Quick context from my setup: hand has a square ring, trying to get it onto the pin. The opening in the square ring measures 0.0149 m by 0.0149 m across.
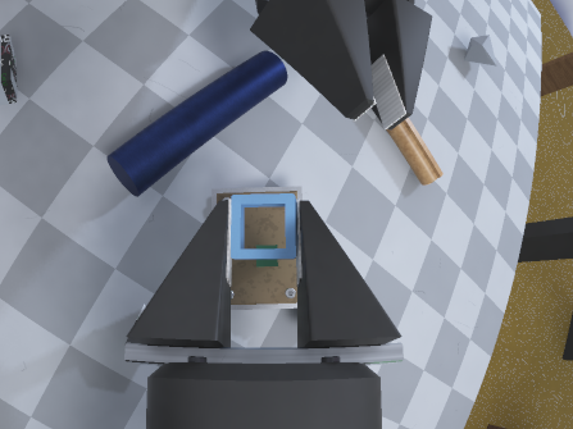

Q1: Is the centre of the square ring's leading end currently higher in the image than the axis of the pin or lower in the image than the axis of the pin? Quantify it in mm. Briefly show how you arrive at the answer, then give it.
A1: Leading end at (265,228), pin at (266,255)
Gap along the axis ≈ 5.7 mm
Pushed straight on, it lands at (265,229)
Its miss has a component of 26.0 px toward the top of the picture
Scale that way ≈ 2.76 px/mm
Offset = 26.0 / 2.76 = 9.4 mm
So: Higher, 9.4 mm

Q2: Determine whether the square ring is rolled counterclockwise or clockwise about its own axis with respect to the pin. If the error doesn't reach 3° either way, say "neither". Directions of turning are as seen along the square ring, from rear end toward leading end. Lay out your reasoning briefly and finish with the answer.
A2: Across its leading end, its midline runs from (265,197) to (265,259)
Matched to the pin, that would run from (264,197) to (266,259)
So it's rolled about 2° clockwise
So: neither

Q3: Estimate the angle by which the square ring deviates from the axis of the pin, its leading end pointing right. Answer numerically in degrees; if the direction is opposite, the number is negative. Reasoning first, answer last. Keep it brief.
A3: Leading end at (265,228)
10 mm back along its center line: (261,225)
If it were straight, that would be at (265,225)
The difference has a component of 3.6 px left
At about 3.1 px/mm, that's 3.6 / 3.1 = 1.2 mm
Its rear end leans asin(1.2 / 10) = 7° that way, so its leading end points right
So: 7
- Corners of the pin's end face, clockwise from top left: (256,245), (277,244), (277,266), (256,266)
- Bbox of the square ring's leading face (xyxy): [234, 197, 296, 259]
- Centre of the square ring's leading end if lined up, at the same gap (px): (267,255)
